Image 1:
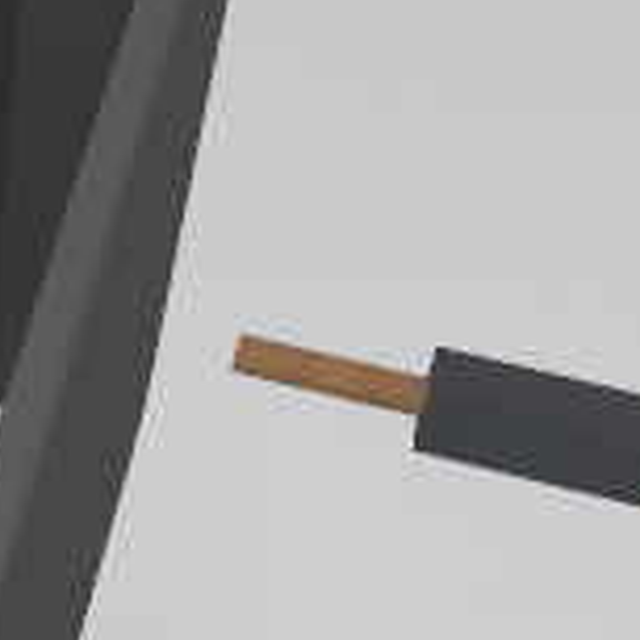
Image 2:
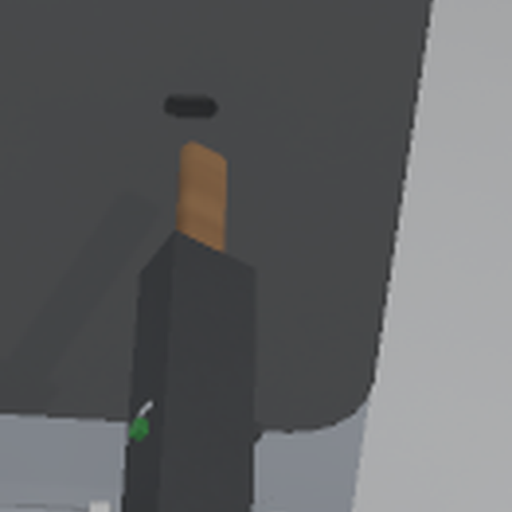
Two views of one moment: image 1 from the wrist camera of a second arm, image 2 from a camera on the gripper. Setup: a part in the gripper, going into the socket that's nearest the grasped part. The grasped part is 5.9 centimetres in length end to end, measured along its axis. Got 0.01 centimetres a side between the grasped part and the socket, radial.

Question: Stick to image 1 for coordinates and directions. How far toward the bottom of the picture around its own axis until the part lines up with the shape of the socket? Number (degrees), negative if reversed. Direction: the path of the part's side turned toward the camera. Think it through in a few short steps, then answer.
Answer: Across its tip, its midline runs from (232,364) to (238,340)
Matched to the socket, that would run from (233,359) to (237,344)
So it's rolled about 29° toward the top of the picture
Answer: 29
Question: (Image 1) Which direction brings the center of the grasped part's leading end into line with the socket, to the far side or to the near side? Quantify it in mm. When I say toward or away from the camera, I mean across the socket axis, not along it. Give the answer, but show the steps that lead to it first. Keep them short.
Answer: Image 1: tip at (235,352), socket at (141,344)
Image 2: tip at (203,157), socket at (190,107)
Let g be the gap along the axis, d the offset away from image 1's camera, and s the offset downward in image 1
s ≈ -1.0 mm
In image 1 it looks 6.1 mm out along the axis: 1.0 g + 0.05 d = 6.1
In image 2 it looks 3.6 mm out along the axis: 0.6 g + 0.66 d + 0.45 s = 3.6
Solving: g = 6.1 mm, d = 0.6 mm
Answer: near side, 0.6 mm
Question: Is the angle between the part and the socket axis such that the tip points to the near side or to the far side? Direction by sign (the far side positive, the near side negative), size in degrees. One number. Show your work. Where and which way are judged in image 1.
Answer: If it were straight, the part would be seen about 90° from end-on
It's seen about 90° from end-on
Its tail end leans 90 - 90 = 0°
Answer: 0
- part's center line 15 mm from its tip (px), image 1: (462,407)
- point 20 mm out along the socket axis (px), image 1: (442,418)
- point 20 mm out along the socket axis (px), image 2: (180,284)
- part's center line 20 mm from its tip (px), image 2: (194,346)
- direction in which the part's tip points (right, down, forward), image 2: [0.07, -0.65, 0.76]
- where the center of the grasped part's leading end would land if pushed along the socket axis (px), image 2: (206,107)
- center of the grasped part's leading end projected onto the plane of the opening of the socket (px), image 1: (145,330)
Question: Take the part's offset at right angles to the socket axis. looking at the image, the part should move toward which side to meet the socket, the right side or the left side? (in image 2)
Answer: the left side
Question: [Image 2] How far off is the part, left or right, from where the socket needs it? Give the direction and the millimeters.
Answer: 1.1 mm right
